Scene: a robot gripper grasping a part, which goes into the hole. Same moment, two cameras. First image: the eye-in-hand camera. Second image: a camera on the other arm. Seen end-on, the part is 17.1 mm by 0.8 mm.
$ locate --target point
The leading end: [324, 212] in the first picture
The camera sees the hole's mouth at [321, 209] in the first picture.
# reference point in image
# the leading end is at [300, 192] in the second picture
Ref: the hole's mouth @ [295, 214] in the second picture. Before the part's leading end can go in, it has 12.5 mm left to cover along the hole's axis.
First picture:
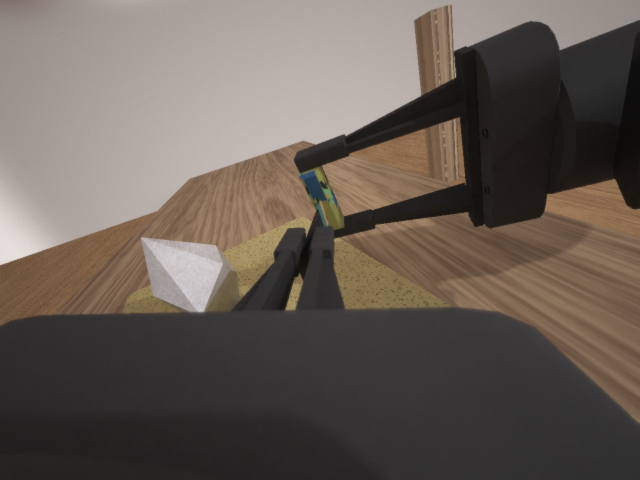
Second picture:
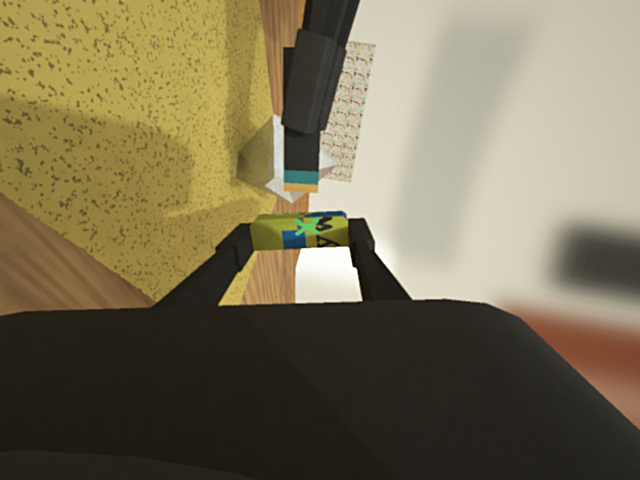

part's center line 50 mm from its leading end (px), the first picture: [307, 264]
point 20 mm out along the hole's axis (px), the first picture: [320, 226]
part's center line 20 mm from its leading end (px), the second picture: [301, 148]
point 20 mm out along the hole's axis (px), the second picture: [291, 175]
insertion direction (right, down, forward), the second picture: [0.06, 0.91, 0.41]
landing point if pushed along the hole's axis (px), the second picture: [302, 216]
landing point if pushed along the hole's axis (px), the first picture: [324, 201]

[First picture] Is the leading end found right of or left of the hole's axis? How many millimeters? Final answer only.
right, 2.0 mm

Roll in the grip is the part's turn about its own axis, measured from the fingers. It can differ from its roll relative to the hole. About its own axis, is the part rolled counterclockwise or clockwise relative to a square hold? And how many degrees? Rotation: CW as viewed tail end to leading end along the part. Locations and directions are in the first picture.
counterclockwise, 12°

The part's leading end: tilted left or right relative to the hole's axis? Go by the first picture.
right

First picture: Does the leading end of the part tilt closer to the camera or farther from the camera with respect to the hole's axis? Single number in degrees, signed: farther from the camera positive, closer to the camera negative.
2

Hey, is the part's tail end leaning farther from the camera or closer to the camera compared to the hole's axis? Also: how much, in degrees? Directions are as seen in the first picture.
closer, 2°

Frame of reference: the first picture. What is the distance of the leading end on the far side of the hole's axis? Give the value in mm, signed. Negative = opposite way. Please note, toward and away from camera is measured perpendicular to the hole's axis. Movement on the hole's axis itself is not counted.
-6.0

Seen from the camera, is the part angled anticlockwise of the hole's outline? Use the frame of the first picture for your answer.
No

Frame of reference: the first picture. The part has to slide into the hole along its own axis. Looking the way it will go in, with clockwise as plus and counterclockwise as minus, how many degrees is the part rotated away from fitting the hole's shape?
+6°

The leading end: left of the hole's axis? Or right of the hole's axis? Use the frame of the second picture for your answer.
right
